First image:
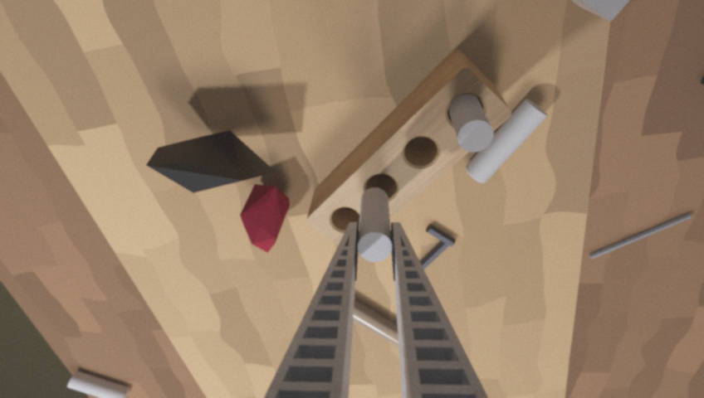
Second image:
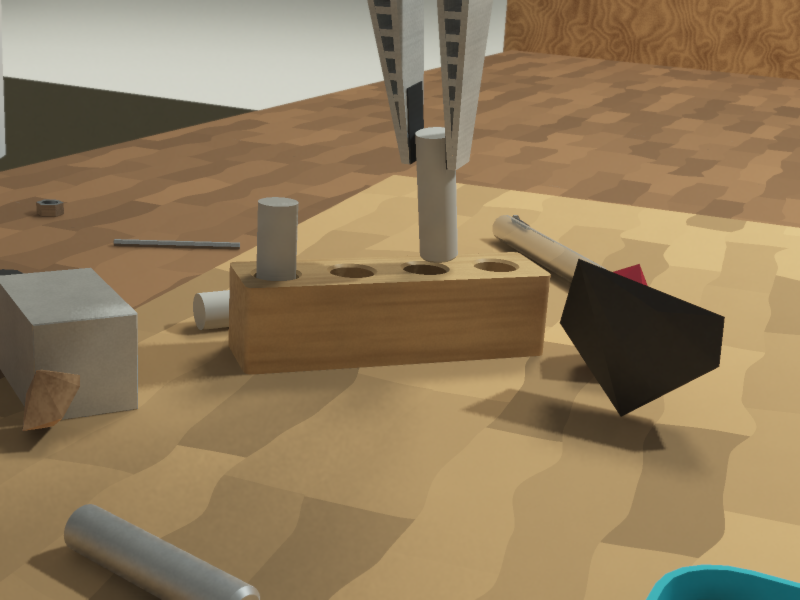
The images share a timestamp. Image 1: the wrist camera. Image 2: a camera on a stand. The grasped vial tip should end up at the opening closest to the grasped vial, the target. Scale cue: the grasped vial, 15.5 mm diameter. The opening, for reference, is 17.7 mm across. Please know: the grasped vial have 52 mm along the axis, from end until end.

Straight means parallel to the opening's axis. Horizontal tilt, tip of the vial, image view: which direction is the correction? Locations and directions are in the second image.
Left
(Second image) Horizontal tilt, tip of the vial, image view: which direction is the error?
Right
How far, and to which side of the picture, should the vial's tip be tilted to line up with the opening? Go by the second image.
5° to the left
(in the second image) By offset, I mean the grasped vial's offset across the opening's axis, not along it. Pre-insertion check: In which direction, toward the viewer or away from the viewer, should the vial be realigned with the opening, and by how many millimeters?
Toward the viewer, 3 mm
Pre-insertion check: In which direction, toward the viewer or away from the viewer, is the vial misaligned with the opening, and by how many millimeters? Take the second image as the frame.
Away from the viewer, 3 mm
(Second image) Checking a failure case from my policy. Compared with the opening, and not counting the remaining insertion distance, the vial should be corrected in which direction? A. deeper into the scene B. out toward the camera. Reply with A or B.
B
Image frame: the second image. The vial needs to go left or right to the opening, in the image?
Left
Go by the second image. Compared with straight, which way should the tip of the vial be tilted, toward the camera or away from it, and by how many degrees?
Toward the camera, 7°
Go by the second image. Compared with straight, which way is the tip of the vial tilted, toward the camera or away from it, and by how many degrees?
Away from the camera, 7°
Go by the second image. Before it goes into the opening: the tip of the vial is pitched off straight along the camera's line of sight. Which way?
Away from the lens
